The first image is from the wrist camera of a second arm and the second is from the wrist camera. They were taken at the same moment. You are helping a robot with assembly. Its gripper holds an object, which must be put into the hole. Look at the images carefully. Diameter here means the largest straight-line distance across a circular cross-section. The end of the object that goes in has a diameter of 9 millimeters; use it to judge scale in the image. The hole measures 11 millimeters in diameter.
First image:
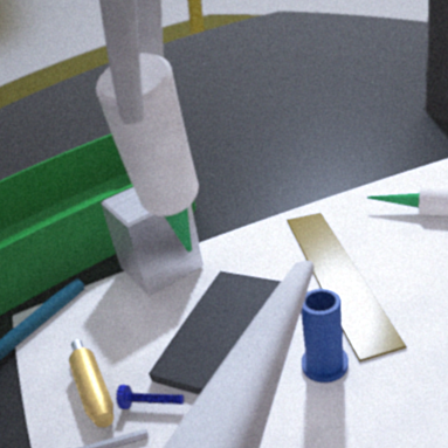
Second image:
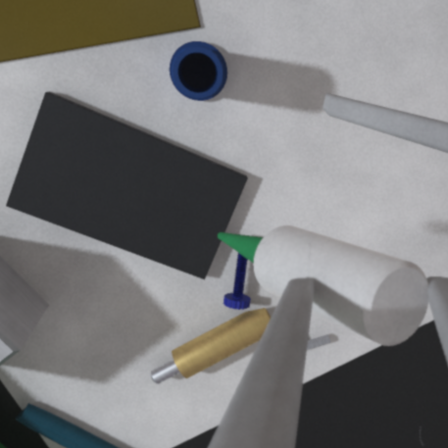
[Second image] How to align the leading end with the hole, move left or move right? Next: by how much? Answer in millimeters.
4 mm left
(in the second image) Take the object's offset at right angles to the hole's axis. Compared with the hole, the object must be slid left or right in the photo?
Left
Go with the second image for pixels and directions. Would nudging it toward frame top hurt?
No
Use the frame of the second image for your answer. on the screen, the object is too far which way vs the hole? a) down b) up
a
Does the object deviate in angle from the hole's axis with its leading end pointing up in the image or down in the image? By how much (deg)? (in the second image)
1.3° down
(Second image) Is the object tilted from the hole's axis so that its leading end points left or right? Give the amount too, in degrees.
25.9° left
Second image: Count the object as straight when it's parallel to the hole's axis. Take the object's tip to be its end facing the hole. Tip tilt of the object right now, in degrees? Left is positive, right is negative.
+25.9°
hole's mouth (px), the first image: (320, 300)
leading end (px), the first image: (189, 249)
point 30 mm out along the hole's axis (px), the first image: (316, 228)
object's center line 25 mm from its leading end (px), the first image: (172, 203)
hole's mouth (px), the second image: (197, 72)
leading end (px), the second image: (220, 235)
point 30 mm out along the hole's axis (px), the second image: (196, 74)
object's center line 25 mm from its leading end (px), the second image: (270, 255)
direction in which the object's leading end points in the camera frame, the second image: [-0.59, -0.22, 0.77]
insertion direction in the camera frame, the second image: [-0.18, -0.30, 0.94]
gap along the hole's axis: 30 mm
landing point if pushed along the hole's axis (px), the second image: (218, 211)
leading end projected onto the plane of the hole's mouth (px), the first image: (207, 321)
